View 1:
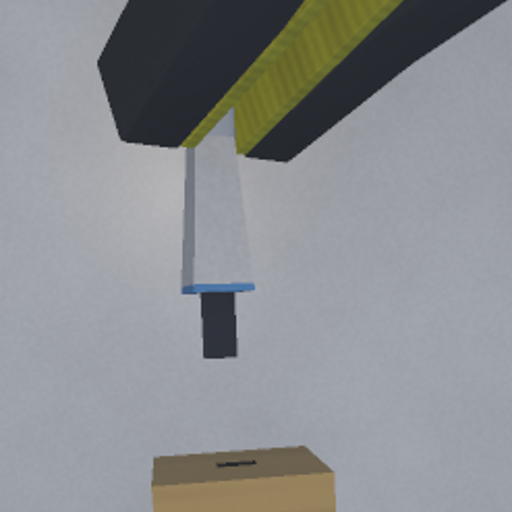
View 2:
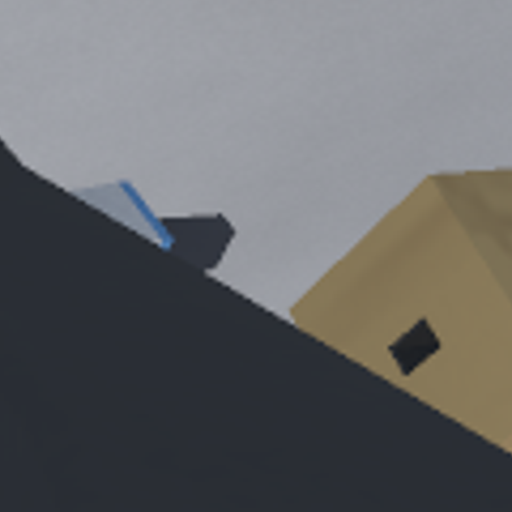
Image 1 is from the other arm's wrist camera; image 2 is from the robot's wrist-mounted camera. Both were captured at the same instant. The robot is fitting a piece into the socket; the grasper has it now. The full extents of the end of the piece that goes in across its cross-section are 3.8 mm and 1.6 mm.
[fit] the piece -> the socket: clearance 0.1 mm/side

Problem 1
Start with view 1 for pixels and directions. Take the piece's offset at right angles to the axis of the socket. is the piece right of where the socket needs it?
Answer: no

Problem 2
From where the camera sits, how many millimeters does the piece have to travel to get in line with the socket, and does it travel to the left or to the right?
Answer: 1.1 mm, to the right

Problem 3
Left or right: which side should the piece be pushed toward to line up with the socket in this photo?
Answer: right

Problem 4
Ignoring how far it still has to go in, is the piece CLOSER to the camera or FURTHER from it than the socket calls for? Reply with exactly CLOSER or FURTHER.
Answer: FURTHER

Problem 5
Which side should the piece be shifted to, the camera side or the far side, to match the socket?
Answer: The camera side, 9.5 mm.
